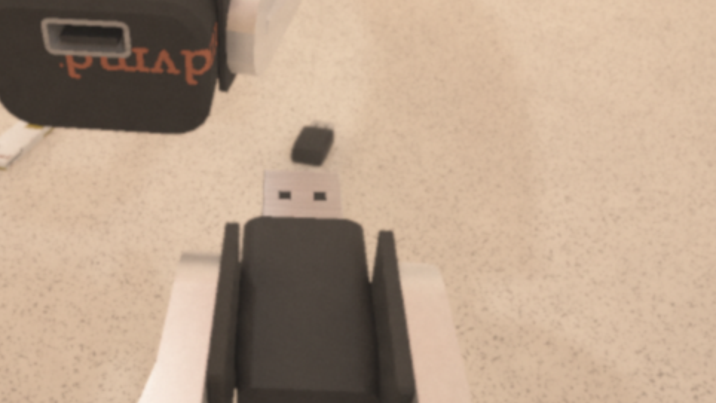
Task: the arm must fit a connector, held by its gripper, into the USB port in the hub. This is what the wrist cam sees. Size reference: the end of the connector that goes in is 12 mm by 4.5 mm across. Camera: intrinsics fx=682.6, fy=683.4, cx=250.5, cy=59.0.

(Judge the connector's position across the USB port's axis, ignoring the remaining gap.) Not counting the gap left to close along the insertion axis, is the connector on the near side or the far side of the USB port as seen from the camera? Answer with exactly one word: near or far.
far
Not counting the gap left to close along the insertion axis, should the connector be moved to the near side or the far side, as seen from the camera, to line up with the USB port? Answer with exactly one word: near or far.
near
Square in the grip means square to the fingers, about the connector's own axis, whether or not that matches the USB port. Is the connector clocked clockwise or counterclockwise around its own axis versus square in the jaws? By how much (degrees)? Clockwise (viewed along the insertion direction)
0°
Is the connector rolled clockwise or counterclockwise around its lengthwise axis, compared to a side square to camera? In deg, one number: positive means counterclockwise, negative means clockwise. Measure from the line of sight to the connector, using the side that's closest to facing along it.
-4
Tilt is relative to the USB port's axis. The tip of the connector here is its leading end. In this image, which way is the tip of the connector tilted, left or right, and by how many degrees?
Left, 2 degrees
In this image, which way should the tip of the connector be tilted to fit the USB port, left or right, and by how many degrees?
Right, 2 degrees
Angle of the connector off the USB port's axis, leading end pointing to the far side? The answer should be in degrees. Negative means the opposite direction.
+1
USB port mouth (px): (86, 38)
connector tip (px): (301, 180)
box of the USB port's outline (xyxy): [45, 22, 126, 53]
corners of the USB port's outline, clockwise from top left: (45, 22), (123, 26), (126, 53), (50, 49)
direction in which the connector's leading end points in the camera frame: [0.04, -0.55, 0.83]
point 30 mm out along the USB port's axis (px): (17, 164)
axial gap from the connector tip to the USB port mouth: 10.3 mm
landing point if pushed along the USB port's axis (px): (302, 138)
